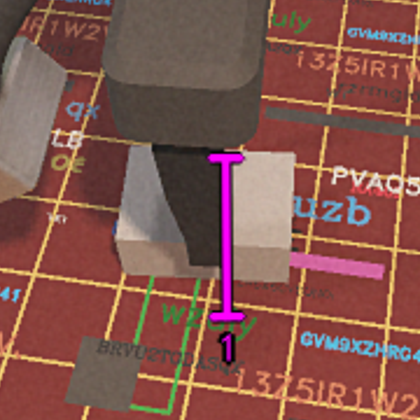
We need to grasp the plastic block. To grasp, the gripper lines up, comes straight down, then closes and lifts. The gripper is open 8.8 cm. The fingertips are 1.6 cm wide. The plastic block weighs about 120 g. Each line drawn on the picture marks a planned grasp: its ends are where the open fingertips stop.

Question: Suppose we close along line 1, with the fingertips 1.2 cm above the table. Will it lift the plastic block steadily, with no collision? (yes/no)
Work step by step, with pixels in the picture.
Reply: Open fingertips: (225, 158) and (227, 316)
Way in: clear.
The fingers overlap it by 2.0 cm from their tips.
Width at the pads: 5.3 cm
Once gripped, the pads press on it about 5° from head-on.
Weight: about 120 g
Center of mass: (209, 214), 0.8 cm horizontally from the middle of where it's gripped
The pads can hold that.
Answer: yes
